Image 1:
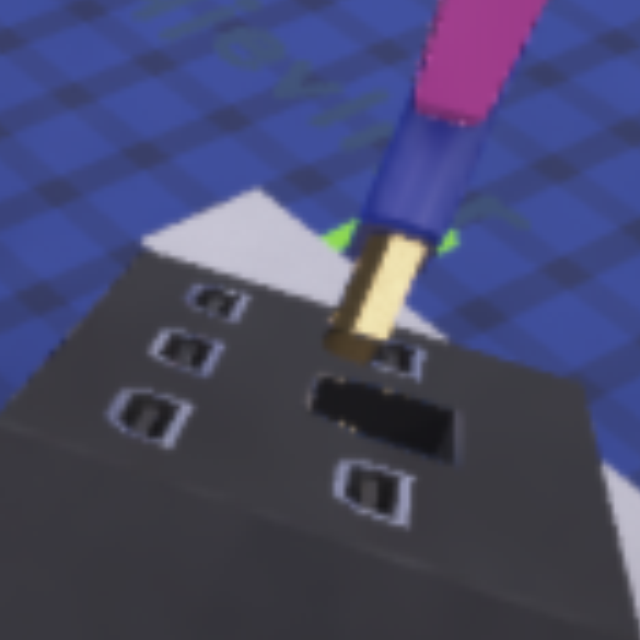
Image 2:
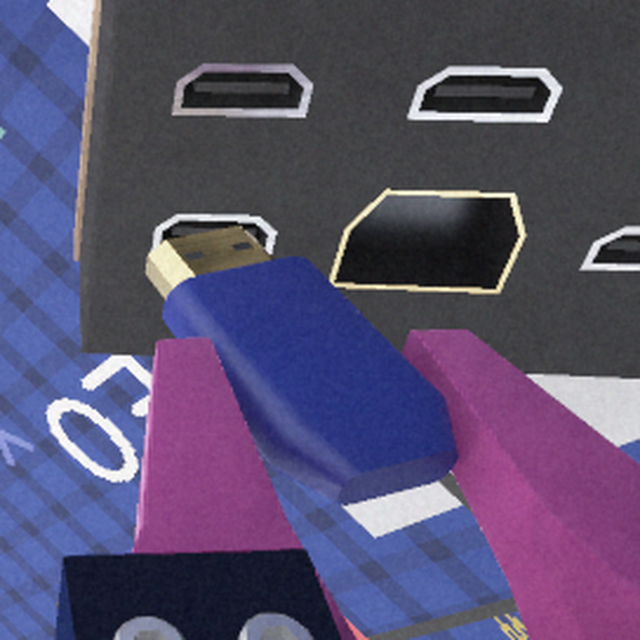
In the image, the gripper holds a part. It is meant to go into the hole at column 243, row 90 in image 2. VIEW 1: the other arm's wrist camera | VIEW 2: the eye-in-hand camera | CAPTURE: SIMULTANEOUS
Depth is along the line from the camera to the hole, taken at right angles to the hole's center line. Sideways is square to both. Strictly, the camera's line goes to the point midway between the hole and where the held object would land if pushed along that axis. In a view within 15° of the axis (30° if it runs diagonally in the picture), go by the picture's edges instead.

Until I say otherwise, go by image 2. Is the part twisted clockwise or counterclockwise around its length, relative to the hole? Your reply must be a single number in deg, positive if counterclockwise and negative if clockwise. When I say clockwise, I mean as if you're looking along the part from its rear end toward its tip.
0
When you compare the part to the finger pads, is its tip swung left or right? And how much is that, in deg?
Left, 15 degrees
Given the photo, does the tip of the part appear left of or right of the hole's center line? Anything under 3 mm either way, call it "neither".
Left
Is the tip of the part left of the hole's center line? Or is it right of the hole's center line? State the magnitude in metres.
Left, 0.0093 m
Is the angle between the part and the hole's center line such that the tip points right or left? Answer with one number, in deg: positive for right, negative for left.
-20
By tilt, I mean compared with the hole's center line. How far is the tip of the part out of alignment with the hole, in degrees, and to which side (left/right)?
20 degrees, left
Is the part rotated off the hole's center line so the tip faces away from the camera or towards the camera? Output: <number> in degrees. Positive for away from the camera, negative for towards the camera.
-9
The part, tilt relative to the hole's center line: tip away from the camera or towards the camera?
Towards
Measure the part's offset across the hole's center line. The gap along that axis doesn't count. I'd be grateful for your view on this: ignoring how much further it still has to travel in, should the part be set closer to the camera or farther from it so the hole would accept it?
closer
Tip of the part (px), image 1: [350, 347]
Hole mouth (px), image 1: [147, 414]
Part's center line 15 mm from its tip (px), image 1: [417, 186]
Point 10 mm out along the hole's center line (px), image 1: [183, 316]
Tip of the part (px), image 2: [198, 246]
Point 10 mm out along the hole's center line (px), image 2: [255, 128]
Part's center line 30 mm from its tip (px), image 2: [340, 411]
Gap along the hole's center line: 0.0128 m
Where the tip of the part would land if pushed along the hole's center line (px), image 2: [188, 192]
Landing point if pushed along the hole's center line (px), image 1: [296, 478]
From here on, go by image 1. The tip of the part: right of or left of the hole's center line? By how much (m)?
Right, 0.0145 m
